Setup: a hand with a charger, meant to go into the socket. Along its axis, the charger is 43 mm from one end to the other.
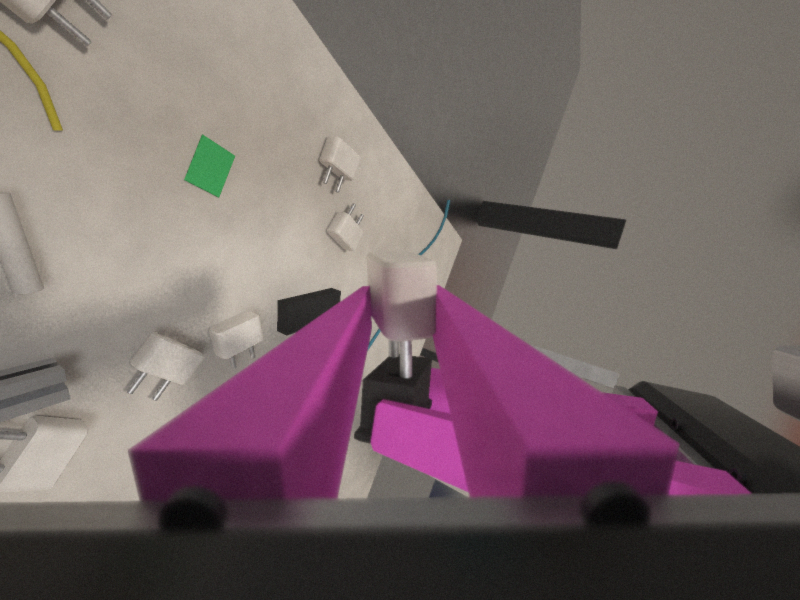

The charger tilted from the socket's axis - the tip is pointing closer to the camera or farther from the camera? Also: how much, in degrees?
7° farther
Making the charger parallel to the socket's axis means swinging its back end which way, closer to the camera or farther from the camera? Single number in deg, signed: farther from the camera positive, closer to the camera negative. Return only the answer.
7
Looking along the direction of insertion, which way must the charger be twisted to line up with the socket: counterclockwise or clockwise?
clockwise
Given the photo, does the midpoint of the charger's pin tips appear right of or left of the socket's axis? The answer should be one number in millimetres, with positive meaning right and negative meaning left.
-0.8
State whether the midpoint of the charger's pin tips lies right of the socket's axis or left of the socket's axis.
left
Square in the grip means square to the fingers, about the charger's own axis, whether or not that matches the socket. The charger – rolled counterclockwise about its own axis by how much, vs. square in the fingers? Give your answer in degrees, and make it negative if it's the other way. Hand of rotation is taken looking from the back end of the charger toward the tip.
14
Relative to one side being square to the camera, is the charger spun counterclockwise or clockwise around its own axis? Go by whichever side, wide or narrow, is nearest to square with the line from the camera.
counterclockwise
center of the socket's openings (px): (401, 367)
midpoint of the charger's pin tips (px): (399, 365)
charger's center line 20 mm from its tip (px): (398, 317)
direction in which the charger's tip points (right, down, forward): [0.01, 0.97, 0.24]
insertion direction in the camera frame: [-0.07, 0.99, 0.12]
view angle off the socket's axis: 72°
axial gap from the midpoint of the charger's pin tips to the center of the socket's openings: 1.7 mm
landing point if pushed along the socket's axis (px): (399, 370)
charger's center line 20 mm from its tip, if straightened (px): (403, 315)
